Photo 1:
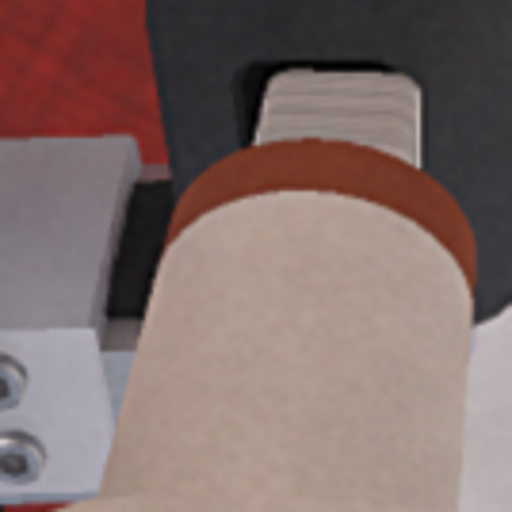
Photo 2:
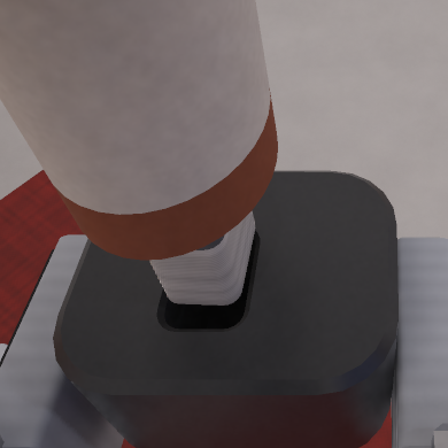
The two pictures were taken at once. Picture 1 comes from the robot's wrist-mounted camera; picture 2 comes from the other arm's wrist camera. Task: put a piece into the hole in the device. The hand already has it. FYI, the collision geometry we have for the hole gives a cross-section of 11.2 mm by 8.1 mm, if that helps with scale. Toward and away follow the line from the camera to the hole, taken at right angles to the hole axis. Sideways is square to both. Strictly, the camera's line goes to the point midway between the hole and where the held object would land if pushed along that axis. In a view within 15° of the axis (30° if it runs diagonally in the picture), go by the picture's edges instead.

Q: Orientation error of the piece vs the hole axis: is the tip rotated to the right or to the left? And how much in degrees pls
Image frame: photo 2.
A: 0.0 degrees

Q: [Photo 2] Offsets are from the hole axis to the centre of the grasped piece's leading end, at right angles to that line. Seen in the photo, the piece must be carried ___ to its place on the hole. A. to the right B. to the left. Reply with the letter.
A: B

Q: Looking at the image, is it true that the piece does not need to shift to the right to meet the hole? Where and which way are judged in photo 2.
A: Yes

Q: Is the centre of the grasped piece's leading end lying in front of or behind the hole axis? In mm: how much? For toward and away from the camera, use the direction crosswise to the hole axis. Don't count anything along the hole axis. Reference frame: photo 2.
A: 2 mm behind

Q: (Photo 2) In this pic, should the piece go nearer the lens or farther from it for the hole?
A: Nearer

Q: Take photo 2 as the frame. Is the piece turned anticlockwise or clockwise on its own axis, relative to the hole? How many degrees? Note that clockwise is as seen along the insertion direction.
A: 2.0 degrees clockwise

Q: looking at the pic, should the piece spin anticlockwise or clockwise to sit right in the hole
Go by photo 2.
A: anticlockwise
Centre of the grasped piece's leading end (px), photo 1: (346, 118)
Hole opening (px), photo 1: (322, 117)
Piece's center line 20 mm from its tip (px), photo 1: (318, 280)
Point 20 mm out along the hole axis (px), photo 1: (291, 279)
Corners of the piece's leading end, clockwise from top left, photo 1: (270, 70), (417, 74), (419, 165), (277, 161)
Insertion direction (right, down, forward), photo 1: [0.01, -0.69, 0.73]
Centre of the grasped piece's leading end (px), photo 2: (214, 259)
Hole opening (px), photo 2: (211, 275)
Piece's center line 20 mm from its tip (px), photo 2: (170, 135)
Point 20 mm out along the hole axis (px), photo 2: (165, 152)
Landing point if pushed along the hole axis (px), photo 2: (214, 260)
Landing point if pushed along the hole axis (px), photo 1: (346, 117)
